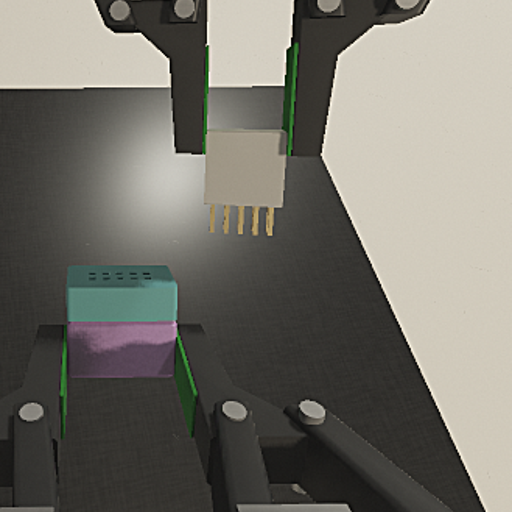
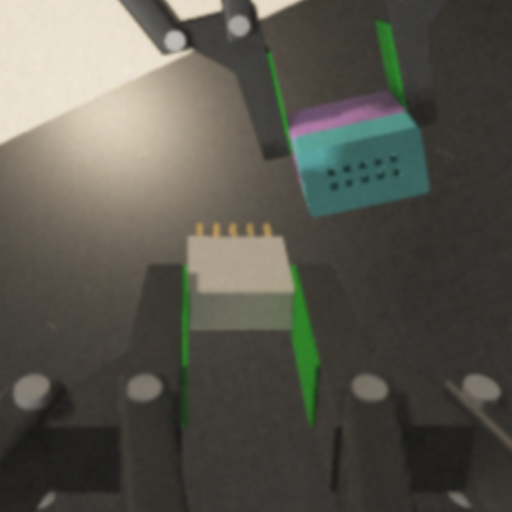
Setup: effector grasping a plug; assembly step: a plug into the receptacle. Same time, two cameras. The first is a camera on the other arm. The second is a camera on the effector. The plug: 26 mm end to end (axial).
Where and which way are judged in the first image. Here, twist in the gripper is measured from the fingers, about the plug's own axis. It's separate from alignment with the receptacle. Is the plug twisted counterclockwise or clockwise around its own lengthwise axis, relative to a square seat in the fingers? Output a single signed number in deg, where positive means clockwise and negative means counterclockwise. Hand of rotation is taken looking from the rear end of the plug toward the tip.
0
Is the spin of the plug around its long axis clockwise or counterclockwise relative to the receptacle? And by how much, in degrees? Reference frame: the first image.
Clockwise, 14°
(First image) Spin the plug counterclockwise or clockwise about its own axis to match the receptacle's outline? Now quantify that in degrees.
Counterclockwise, 14°
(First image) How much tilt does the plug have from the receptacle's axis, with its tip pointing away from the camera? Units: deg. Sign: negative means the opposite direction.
1
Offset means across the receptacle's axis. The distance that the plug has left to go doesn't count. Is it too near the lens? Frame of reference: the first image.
No
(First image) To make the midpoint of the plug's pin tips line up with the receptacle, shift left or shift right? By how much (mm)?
Left, 29.9 mm
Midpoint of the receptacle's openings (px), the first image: (119, 275)
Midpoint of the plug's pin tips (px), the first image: (239, 231)
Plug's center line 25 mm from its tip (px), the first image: (245, 133)
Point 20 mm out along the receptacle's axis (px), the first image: (120, 199)
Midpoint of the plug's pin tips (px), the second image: (232, 233)
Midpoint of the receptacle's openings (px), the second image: (364, 173)
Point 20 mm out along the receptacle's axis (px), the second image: (388, 220)
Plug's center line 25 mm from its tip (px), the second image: (240, 308)
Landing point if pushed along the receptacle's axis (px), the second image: (229, 206)
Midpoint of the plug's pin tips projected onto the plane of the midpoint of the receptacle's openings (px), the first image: (237, 273)
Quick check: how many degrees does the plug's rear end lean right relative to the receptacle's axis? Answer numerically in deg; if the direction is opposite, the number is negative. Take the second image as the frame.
0
